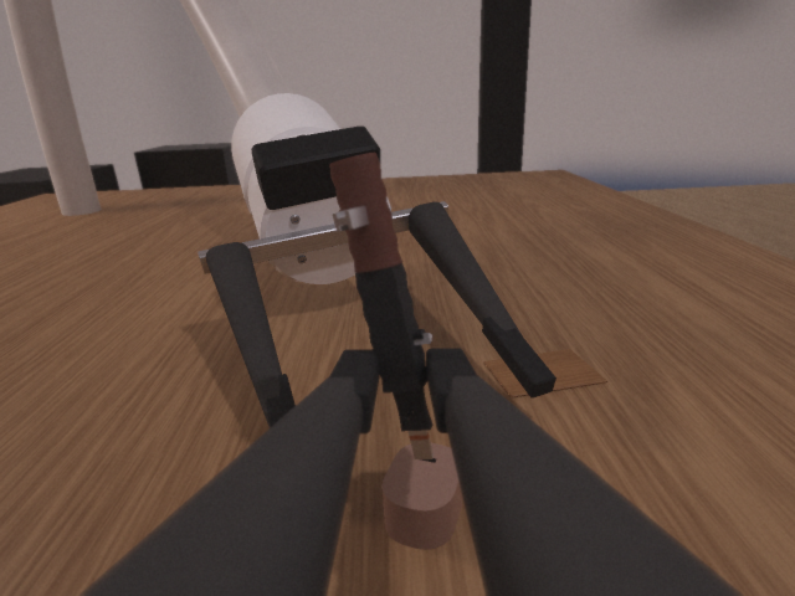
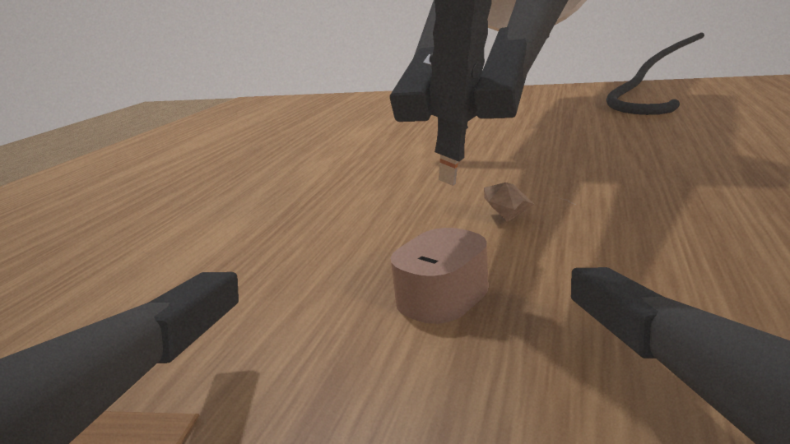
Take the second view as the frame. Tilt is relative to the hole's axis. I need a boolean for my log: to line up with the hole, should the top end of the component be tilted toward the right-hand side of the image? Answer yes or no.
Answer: no

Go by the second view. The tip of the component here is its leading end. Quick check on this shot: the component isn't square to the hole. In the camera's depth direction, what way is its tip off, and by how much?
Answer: Away from the camera, 13.4°

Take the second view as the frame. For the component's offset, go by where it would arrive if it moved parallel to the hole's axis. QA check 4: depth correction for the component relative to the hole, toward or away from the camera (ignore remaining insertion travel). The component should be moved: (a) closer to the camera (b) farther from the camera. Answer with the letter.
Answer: a

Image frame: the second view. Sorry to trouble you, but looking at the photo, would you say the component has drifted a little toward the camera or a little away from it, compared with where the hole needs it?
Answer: away

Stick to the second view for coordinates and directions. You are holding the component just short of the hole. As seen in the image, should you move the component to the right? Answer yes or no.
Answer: No

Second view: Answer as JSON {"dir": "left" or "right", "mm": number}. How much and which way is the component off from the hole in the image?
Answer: {"dir": "right", "mm": 6.7}

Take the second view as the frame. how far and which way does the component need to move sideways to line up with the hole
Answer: 6.7 mm left

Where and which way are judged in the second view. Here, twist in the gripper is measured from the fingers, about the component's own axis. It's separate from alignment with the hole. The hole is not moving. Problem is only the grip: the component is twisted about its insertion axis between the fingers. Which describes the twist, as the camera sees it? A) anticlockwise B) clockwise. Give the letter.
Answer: B
